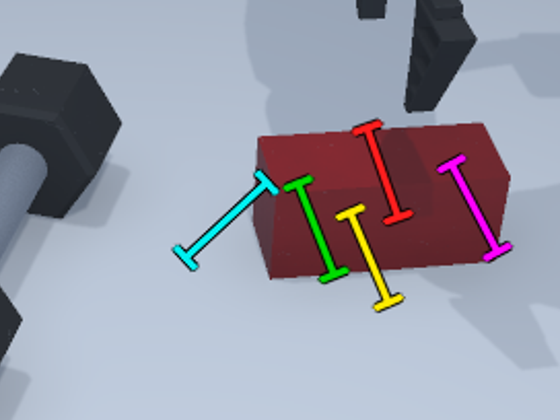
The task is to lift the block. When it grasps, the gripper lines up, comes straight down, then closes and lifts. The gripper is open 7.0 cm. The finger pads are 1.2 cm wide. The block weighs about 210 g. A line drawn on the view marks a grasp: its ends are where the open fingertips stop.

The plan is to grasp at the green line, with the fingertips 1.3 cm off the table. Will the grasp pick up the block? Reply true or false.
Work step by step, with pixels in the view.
Open fingertips: (298, 183) and (334, 274)
Way in: clear.
The fingers overlap it by 3.6 cm from their tips.
Width at the pads: 4.3 cm
Once gripped, the pads press on it head-on.
Weight: about 210 g
Center of mass: (377, 199), 3.0 cm horizontally from the middle of where it's gripped
The pads can hold that.
Answer: true
